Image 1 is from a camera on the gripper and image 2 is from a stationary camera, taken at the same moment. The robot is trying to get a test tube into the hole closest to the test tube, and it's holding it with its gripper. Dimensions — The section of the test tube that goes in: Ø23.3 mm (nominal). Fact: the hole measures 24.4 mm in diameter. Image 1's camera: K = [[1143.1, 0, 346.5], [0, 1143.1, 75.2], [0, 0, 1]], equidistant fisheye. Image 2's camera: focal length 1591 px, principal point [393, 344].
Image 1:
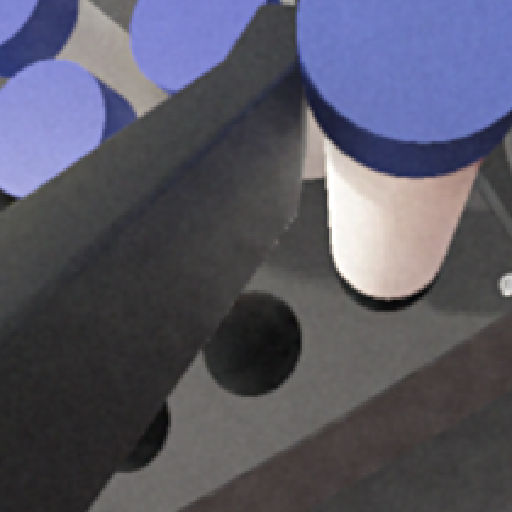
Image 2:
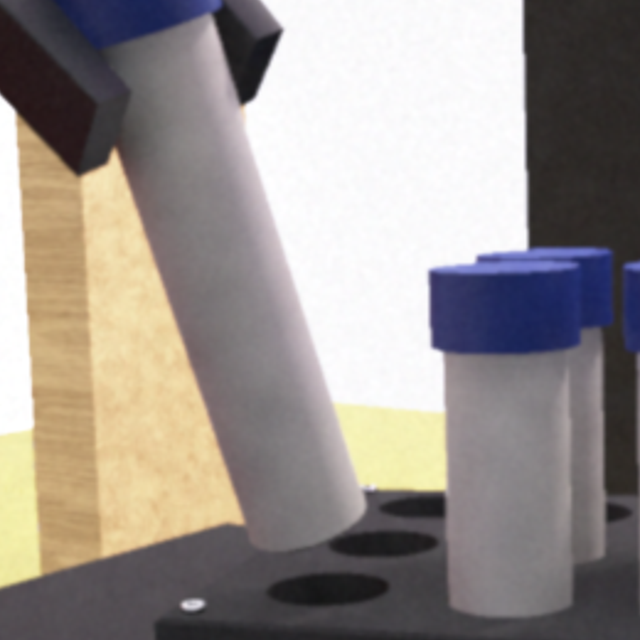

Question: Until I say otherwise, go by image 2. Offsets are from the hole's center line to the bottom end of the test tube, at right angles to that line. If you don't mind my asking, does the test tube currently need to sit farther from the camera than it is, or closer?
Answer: farther

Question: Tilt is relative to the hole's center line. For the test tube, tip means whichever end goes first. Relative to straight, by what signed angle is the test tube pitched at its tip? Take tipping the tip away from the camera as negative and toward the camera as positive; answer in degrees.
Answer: -11°

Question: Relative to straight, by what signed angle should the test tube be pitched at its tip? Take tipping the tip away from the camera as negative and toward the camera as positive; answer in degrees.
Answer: +11°

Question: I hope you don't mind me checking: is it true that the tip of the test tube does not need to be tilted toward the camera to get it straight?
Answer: No

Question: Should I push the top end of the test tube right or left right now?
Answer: Right

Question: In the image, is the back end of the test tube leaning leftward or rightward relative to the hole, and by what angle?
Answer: Leftward, 15°

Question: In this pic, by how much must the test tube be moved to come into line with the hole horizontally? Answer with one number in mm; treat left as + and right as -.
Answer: -3.2 mm

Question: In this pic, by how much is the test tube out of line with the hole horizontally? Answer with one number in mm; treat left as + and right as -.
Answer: +3.2 mm
